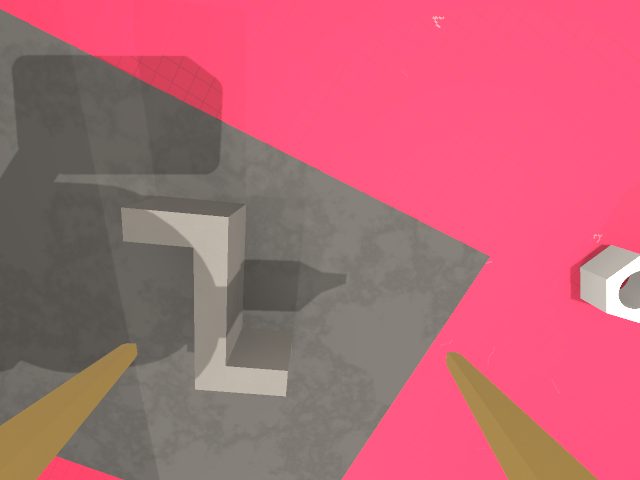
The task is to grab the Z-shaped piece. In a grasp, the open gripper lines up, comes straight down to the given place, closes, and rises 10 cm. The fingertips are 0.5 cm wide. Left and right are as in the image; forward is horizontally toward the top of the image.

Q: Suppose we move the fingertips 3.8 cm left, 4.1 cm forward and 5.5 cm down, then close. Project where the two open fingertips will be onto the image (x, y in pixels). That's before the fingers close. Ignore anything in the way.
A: (103, 198) and (325, 205)

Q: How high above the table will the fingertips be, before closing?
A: 1.7 cm

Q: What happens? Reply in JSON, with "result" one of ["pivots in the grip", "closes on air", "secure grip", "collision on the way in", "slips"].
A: {"result": "slips"}

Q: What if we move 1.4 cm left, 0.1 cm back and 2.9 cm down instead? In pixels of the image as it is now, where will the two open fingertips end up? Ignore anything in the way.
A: (141, 307) and (385, 314)

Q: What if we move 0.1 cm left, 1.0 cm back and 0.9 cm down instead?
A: (151, 359) and (429, 366)

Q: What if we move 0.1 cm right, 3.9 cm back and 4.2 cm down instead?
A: (197, 368) and (407, 374)

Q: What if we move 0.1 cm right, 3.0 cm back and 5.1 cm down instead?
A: (202, 341) and (403, 347)

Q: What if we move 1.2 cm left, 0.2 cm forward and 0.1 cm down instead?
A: (101, 341) and (409, 349)

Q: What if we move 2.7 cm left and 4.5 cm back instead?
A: (79, 458) and (358, 465)
